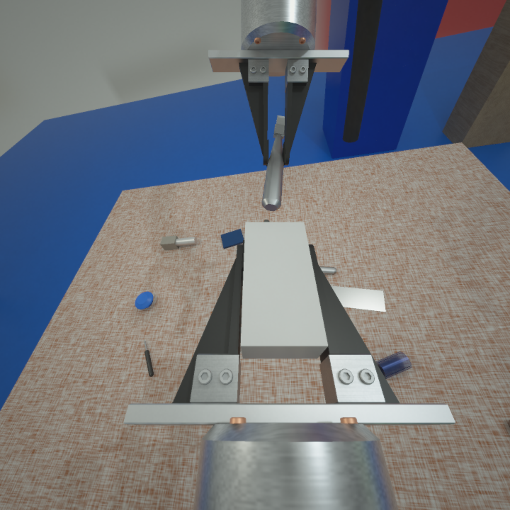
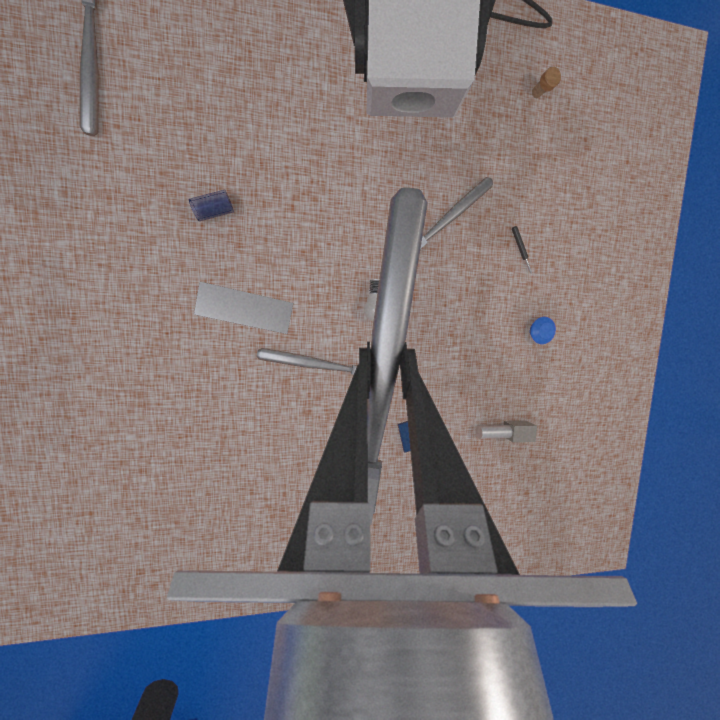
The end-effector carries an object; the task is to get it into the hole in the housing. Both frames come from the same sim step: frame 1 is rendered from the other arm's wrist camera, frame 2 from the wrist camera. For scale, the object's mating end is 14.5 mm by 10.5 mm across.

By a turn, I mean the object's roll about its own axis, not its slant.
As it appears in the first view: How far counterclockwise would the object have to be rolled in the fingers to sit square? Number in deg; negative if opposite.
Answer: 6
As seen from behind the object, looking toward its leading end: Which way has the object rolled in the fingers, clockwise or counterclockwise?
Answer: Counterclockwise
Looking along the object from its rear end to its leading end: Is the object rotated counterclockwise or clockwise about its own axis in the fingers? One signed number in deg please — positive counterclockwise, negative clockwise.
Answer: 6
